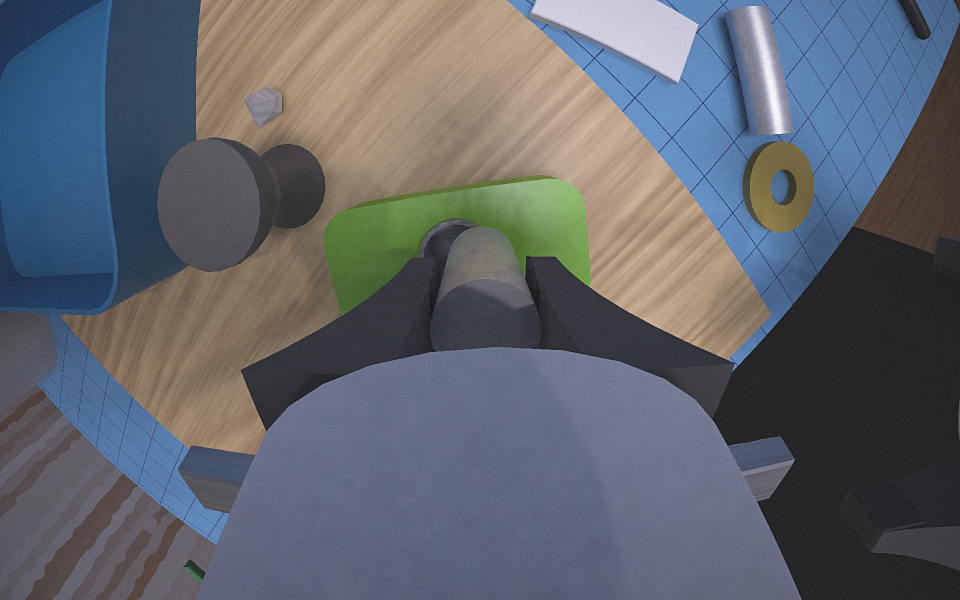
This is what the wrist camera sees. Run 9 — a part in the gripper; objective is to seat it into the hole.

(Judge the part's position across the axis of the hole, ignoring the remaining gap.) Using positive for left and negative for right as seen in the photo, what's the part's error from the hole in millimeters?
-8 mm

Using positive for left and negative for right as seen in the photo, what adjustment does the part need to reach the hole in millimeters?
+8 mm

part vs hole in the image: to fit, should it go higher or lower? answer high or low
low

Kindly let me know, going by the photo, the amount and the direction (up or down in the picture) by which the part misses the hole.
Up, 2 mm
